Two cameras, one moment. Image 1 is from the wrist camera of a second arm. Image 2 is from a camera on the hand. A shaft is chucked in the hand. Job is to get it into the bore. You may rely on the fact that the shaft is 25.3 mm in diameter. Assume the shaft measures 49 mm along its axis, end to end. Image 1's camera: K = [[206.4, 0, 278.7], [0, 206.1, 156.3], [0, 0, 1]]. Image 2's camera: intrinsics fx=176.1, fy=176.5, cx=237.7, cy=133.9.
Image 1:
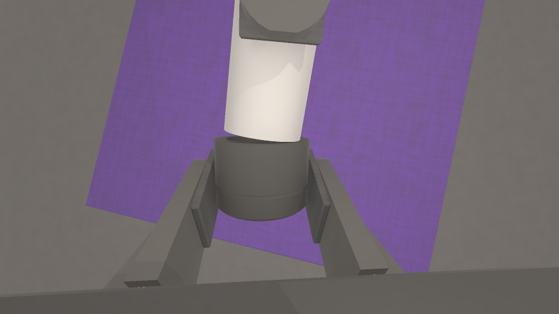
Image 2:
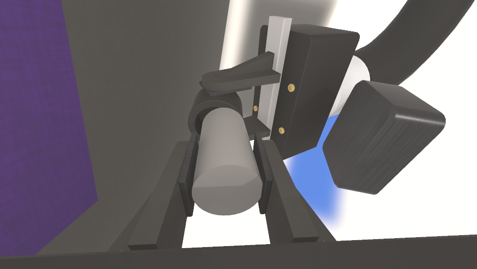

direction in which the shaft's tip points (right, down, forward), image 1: [-0.15, 0.96, 0.24]
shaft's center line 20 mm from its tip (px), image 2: (224, 146)
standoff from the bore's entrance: 0.2 cm
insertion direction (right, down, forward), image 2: [-0.03, -0.61, 0.79]
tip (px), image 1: (262, 133)
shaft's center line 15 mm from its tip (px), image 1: (268, 87)

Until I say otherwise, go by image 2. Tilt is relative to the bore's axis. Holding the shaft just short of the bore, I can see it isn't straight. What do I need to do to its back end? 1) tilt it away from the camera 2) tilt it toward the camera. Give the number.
1

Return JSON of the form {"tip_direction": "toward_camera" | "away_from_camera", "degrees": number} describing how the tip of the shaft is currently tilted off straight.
{"tip_direction": "away_from_camera", "degrees": 8}

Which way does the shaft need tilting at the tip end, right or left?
Right

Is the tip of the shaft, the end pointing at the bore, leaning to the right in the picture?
No
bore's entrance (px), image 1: (262, 138)
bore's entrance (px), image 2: (215, 125)
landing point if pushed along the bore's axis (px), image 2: (223, 125)
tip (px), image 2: (223, 127)
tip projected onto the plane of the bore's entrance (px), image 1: (262, 139)
